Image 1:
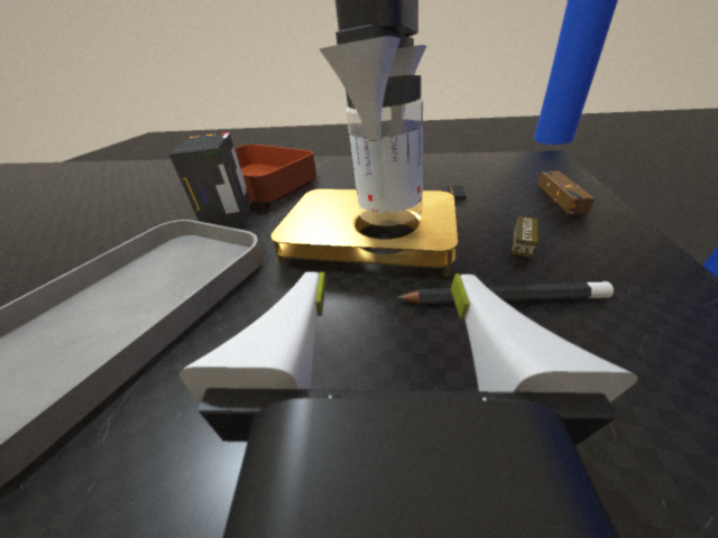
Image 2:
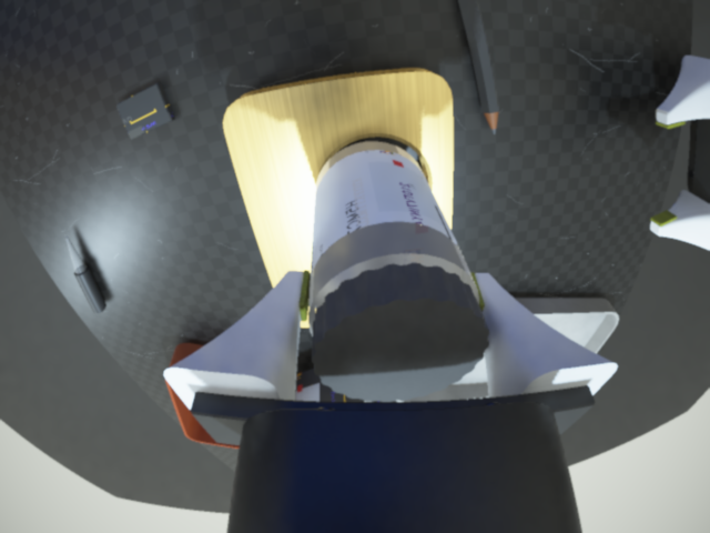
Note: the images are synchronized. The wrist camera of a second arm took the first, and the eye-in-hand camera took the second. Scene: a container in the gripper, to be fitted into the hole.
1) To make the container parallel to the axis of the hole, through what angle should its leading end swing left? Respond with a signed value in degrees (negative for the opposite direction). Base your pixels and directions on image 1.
+3

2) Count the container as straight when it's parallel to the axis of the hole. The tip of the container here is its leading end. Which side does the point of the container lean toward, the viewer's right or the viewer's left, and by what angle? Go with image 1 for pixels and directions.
The viewer's right, 3°

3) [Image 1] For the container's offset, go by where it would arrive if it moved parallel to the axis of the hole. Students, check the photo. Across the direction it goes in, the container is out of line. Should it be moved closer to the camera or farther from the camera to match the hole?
Closer

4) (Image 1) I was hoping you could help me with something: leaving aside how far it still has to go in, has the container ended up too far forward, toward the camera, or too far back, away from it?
back
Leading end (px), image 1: (390, 212)
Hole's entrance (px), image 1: (386, 221)
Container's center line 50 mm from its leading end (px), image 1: (386, 149)
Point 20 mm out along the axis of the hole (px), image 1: (386, 199)
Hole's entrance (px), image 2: (375, 189)
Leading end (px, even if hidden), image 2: (370, 191)
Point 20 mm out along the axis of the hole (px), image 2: (380, 209)
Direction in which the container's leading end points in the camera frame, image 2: [-0.06, -0.65, 0.75]
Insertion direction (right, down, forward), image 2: [-0.06, -0.62, 0.78]
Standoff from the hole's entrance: 7.5 mm
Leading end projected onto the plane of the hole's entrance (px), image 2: (369, 184)
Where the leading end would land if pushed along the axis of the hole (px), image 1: (390, 220)

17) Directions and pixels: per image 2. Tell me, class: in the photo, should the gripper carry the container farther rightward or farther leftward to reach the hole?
It should carry it farther rightward.

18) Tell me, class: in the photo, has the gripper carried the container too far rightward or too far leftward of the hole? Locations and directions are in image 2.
It has carried it too far leftward.
